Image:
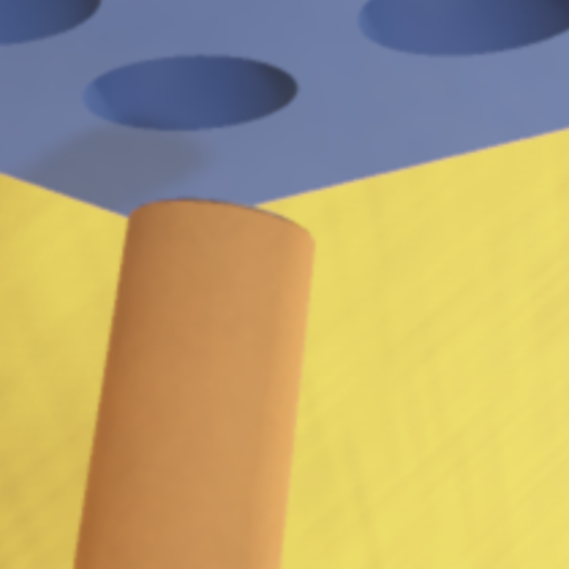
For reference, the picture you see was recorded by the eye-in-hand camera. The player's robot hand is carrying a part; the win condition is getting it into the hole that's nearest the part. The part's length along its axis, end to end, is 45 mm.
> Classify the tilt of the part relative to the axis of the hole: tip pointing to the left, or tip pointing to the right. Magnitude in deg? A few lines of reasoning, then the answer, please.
Tip at (222, 225)
10 mm back along its center line: (198, 409)
If it were straight, that would be at (232, 410)
The difference has a component of 34.7 px to the left
At about 18.89 px/mm, that's 34.7 / 18.89 = 1.8 mm
Its tail end leans asin(1.8 / 10) = 10° that way, so its tip points to the right
=> 10° right

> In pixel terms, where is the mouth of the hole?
(189, 94)

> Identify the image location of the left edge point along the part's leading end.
(132, 213)

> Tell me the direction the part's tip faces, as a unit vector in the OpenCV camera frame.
[0.15, -0.87, 0.46]

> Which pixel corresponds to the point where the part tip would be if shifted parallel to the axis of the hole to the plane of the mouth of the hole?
(214, 89)
